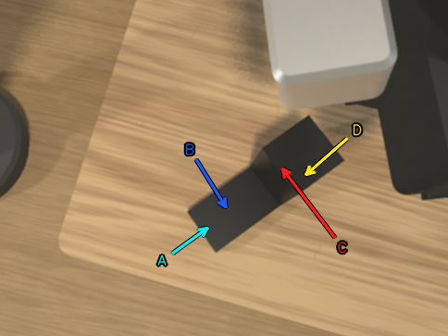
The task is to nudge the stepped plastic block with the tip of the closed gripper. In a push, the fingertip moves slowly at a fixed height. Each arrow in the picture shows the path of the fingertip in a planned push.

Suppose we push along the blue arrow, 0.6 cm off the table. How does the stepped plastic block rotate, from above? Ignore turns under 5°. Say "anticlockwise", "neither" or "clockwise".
anticlockwise
